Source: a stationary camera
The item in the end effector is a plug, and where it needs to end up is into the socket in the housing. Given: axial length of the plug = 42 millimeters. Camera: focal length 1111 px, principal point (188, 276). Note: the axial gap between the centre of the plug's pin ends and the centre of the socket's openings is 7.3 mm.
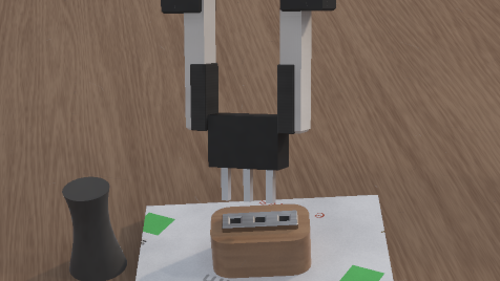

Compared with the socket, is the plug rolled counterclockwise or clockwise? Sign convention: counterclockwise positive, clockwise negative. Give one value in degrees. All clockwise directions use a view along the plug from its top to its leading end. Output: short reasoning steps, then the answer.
Across its leading end, its midline runs from (223, 199) to (274, 203)
Matched to the socket, that would run from (220, 201) to (276, 201)
So it's rolled about 24° clockwise
Final answer: -24
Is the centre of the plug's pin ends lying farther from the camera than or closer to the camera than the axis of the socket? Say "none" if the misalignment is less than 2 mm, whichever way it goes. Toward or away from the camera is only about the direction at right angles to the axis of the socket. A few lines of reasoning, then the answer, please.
Leading end at (248, 201), socket at (259, 218)
Gap along the axis ≈ 7.3 mm
Pushed straight in, it lands at (249, 213)
Its miss has a component of 5.4 px farther from the camera
Scale that way ≈ 1.07 px/mm
Offset = 5.4 / 1.07 = 5.0 mm
Final answer: farther
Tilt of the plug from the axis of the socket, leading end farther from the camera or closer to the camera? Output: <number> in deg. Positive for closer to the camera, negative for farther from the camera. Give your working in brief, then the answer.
If it were straight, the plug would be seen about 59° from end-on
It's seen about 81° from end-on
Its top leans 81 - 59 = 22° farther from the camera, so its leading end points closer to the camera
Final answer: +22
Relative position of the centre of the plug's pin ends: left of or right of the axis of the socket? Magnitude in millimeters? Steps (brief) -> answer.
Leading end at (248, 201), socket at (259, 218)
Gap along the axis ≈ 7.3 mm
Pushed straight in, it lands at (249, 213)
Its miss has a component of 10.2 px left
Scale that way ≈ 2.04 px/mm
Offset = 10.2 / 2.04 = 5.0 mm
Final answer: 5.0 mm left
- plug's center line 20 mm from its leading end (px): (248, 160)
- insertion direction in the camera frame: [0.09, 0.82, 0.57]
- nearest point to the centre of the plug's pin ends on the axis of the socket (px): (258, 206)
